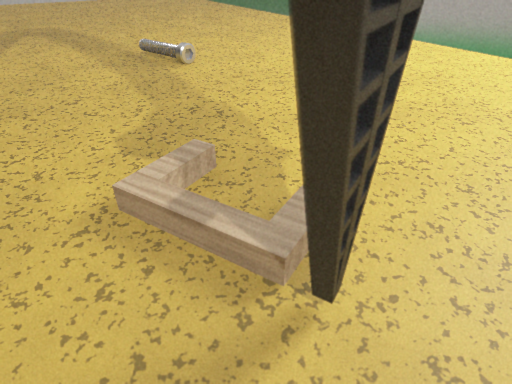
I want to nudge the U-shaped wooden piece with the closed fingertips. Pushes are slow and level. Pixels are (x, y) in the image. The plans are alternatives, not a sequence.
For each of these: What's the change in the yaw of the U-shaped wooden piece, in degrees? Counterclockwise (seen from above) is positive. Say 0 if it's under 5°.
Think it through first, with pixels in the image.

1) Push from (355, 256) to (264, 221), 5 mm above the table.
Center of mass: (219, 203)
Looking along the push, its line passes 3 mm right of the center of mass.
That leaves almost no lever to turn it.
Answer: 0

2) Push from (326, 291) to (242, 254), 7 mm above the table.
Center of mass: (219, 203)
Looking along the push, its line passes 22 mm left of the center of mass.
Pushing on the left turns it clockwise.
Answer: -7
